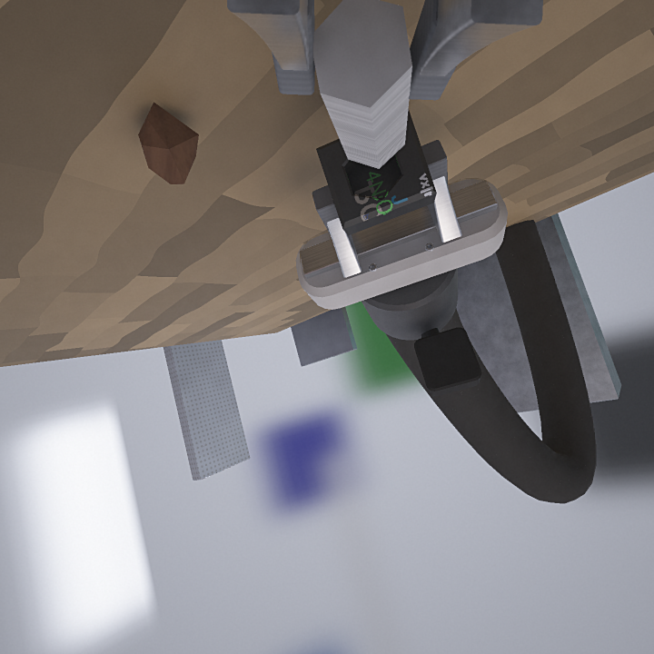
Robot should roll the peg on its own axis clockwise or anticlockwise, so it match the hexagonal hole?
anticlockwise
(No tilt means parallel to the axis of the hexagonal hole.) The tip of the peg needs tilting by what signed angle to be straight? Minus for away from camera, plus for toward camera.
+6°
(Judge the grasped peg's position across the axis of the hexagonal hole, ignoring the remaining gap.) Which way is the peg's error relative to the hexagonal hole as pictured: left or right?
Right
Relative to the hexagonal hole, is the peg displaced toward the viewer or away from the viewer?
Away from the viewer
